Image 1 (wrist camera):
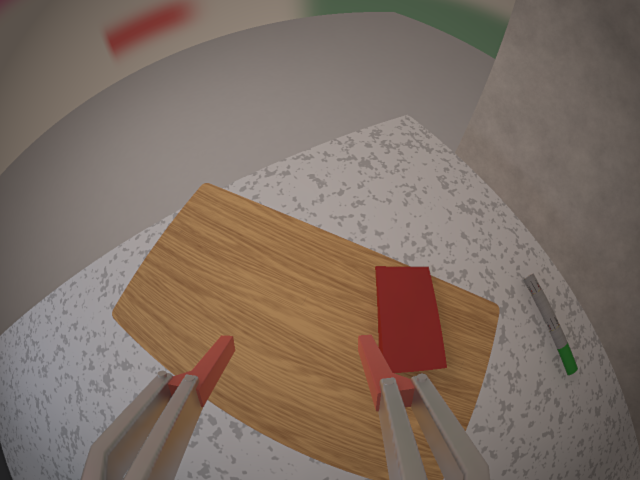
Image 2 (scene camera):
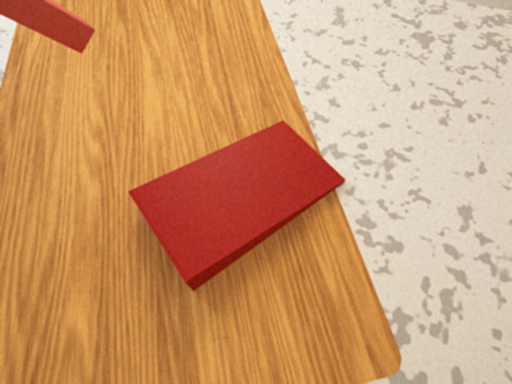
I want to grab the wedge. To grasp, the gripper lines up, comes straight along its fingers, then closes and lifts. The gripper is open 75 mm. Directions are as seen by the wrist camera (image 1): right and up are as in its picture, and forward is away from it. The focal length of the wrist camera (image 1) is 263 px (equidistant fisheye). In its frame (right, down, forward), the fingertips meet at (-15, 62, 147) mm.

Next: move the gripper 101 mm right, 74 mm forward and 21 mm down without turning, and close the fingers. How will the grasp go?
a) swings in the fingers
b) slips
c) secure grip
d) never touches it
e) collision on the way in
c
